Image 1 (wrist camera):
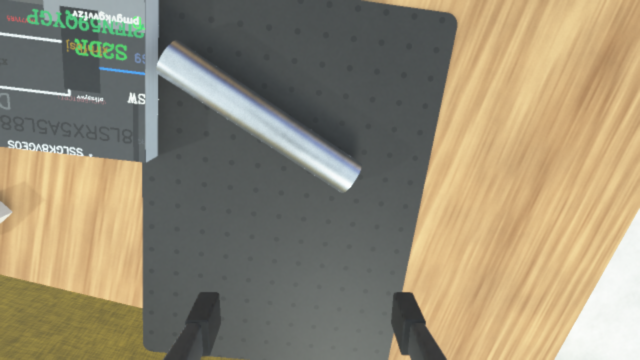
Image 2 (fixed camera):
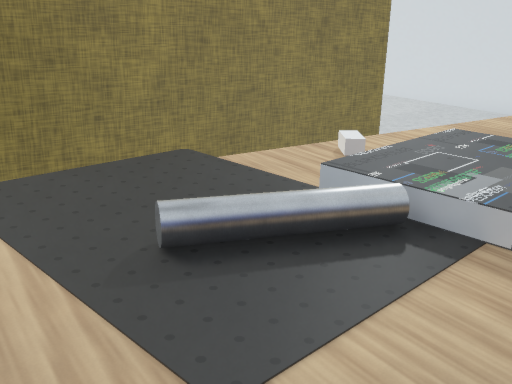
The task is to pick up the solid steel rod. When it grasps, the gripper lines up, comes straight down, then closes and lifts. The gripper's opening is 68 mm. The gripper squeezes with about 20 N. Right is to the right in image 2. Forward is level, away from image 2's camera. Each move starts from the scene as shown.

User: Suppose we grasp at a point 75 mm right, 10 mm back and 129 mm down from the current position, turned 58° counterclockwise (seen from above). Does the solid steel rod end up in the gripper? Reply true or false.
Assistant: true

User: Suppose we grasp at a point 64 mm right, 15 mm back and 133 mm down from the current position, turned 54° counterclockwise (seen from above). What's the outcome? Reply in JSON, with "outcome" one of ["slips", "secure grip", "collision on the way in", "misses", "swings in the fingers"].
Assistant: {"outcome": "secure grip"}

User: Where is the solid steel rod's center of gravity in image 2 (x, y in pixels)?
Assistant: (286, 213)
